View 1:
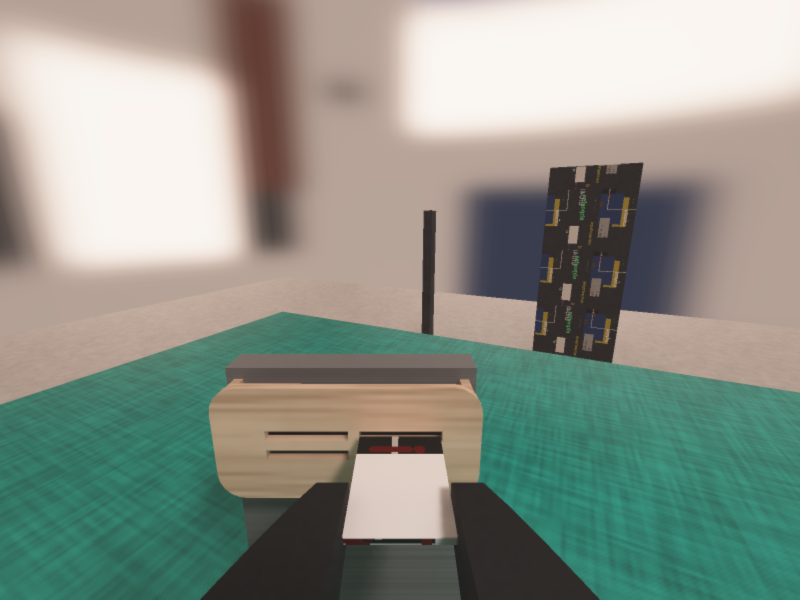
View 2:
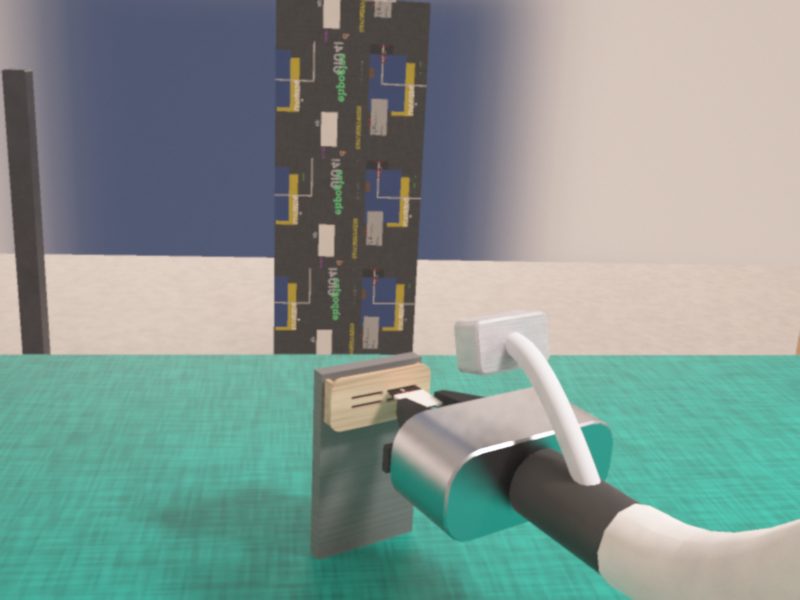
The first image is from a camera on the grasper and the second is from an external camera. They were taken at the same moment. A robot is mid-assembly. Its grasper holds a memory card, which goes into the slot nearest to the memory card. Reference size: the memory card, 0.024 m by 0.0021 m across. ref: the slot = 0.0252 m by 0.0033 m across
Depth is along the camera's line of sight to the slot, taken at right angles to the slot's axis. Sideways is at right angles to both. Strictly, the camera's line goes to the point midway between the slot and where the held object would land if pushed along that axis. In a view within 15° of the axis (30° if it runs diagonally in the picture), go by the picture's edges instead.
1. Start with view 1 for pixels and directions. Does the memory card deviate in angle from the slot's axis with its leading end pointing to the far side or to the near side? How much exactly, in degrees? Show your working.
Leading end at (400, 439)
30 mm back along its center line: (400, 532)
If it were straight, that would be at (399, 528)
The difference has a component of 4.7 px to the far side
At about 3.81 px/mm, that's 4.7 / 3.81 = 1.2 mm
Its tail end leans asin(1.2 / 30) = 2° that way, so its leading end points to the near side
Final answer: Near side, 2°
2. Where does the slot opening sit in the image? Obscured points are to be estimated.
(400, 436)
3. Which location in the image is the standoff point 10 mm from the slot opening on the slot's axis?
(400, 459)
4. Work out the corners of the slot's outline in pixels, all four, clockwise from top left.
(359, 431), (442, 431), (442, 441), (359, 440)
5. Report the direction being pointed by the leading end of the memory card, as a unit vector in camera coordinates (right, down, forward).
[0.00, -0.28, 0.96]
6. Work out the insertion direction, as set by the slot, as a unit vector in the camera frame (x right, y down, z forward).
[0.00, -0.24, 0.97]
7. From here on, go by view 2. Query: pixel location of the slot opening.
(401, 389)
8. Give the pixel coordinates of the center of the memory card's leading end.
(402, 389)
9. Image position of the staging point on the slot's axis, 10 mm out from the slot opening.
(409, 393)
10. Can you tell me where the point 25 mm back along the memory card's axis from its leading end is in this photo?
(422, 403)
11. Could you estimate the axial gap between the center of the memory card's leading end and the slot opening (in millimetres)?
1.3 mm
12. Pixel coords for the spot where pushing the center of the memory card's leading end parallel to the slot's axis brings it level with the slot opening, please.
(401, 389)
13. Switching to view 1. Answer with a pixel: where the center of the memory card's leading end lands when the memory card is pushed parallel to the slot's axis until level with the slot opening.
(400, 436)
